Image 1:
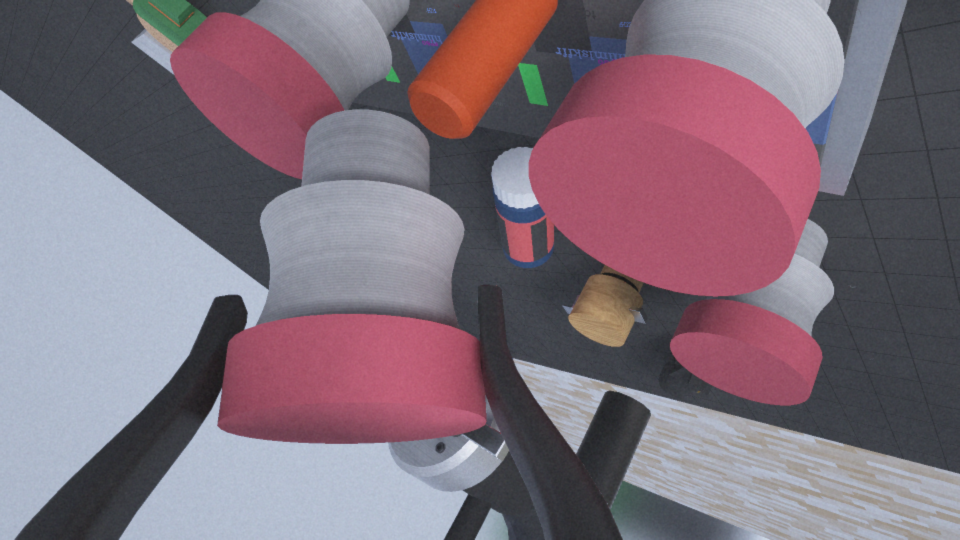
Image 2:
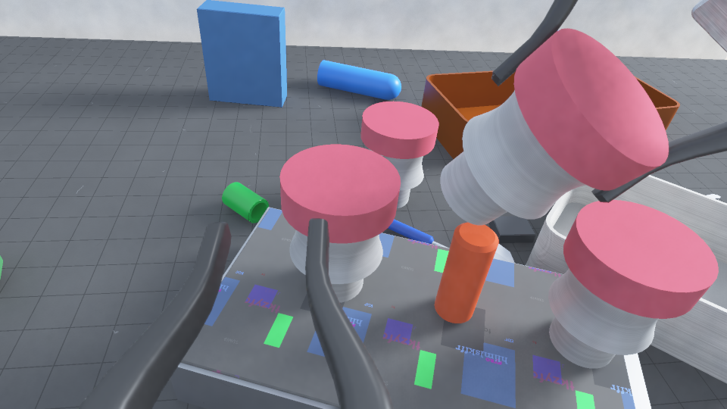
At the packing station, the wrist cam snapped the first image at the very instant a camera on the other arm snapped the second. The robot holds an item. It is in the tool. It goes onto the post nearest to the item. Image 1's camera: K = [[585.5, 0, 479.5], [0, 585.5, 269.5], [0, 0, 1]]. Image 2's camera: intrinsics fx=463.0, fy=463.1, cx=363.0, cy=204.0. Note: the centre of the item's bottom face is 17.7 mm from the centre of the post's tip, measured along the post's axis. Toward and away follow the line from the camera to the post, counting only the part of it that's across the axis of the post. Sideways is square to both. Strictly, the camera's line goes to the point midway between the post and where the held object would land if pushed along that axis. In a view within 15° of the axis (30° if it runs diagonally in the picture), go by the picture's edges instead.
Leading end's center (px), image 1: [368, 147]
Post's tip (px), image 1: [436, 116]
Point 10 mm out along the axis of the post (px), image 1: [416, 143]
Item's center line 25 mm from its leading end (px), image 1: [365, 235]
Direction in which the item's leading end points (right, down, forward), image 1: [-0.04, -0.92, 0.40]
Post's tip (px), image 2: [477, 233]
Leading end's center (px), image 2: [468, 193]
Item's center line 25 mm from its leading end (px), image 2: [510, 163]
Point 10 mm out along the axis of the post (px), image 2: [482, 216]
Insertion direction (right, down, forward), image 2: [-0.08, 0.77, 0.63]
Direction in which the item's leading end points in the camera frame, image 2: [-0.49, 0.44, 0.75]
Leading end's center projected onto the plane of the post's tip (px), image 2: [459, 223]
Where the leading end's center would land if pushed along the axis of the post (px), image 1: [405, 99]
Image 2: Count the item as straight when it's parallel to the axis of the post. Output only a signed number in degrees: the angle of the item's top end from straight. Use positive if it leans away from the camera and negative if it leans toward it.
-9
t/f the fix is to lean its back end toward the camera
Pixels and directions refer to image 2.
false
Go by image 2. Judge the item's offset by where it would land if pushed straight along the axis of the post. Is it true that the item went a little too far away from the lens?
Yes
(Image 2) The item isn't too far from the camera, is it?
Yes, it is.
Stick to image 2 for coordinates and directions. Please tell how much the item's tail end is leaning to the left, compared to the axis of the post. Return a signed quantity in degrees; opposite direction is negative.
-30
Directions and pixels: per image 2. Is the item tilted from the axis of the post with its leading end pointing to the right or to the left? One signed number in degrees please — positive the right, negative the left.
-30
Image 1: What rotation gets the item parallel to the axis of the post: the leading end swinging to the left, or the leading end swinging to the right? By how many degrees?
Right, 28°
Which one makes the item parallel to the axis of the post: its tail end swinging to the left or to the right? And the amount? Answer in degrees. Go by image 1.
Left, 28°
